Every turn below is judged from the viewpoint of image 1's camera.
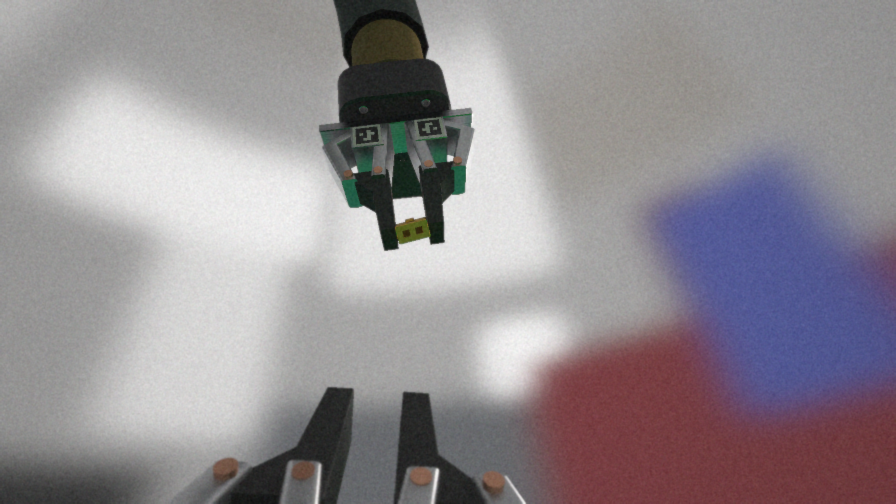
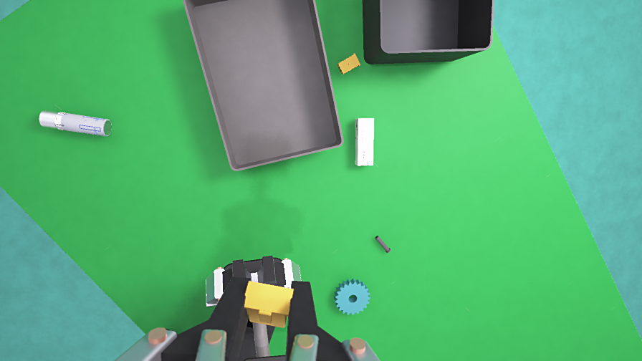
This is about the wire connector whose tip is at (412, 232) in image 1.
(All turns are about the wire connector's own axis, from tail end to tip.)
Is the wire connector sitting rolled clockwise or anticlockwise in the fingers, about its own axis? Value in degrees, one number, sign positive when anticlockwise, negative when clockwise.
7
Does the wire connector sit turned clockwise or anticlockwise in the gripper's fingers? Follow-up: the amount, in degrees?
7° anticlockwise
